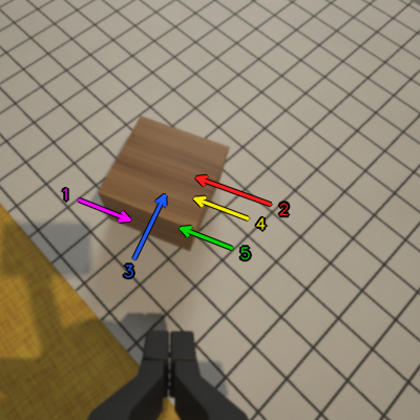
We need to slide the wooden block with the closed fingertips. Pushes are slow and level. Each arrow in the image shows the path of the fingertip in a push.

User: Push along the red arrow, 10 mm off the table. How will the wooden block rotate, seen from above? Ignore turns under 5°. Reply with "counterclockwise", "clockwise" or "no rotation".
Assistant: counterclockwise
